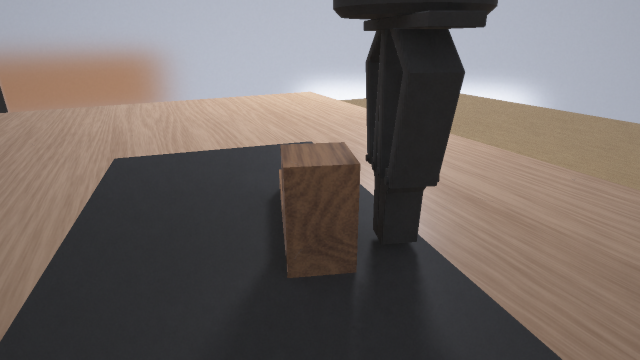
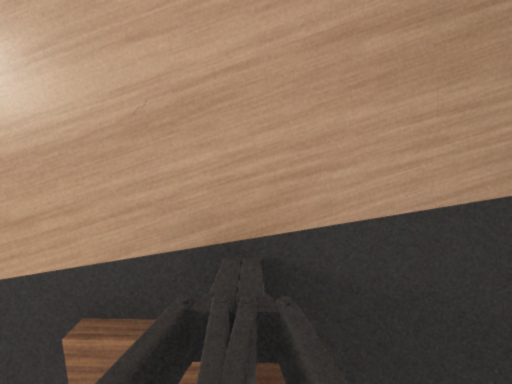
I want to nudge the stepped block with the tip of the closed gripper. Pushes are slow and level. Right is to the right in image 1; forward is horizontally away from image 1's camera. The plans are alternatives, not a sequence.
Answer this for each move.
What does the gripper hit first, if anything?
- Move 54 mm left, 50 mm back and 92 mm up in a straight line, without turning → The stepped block
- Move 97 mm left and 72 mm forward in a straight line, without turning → The stepped block
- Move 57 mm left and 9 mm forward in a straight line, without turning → The stepped block
